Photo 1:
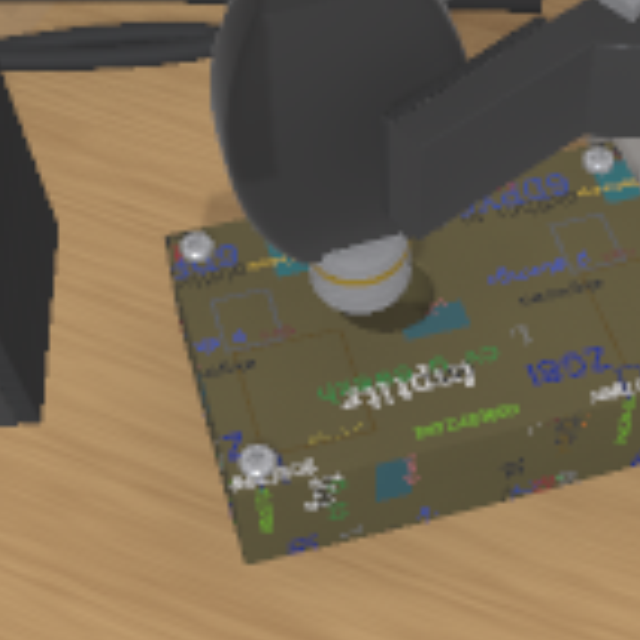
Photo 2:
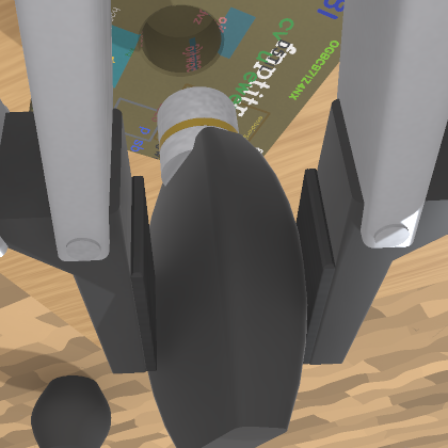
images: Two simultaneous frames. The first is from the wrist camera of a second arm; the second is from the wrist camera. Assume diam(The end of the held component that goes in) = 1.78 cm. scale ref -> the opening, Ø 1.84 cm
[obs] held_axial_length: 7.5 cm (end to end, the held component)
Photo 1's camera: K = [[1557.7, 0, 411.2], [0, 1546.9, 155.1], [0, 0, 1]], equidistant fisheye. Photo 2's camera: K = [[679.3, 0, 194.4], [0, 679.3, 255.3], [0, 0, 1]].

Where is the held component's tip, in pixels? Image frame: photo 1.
(360, 273)
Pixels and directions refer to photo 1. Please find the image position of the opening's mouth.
(385, 291)
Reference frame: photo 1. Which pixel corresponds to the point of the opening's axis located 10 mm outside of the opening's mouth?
(385, 257)
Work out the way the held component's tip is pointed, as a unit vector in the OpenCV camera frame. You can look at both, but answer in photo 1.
[0.03, 0.63, 0.78]
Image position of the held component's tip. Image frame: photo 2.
(196, 113)
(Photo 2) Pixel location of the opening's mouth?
(181, 42)
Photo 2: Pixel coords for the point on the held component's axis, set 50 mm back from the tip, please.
(218, 315)
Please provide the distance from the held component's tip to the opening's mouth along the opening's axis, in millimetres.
14 mm
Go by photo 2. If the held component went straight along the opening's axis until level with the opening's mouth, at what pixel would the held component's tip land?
(193, 71)
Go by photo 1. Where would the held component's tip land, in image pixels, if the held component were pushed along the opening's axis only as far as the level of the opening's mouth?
(362, 323)
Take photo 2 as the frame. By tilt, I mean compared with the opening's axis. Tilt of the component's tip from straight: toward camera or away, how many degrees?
Toward, 6°
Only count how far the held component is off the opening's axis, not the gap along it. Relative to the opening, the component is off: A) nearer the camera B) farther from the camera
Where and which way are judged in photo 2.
B
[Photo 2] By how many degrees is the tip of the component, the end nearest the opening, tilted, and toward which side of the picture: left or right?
2° to the left
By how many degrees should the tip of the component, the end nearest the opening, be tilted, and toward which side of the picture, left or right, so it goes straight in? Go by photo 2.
2° to the right
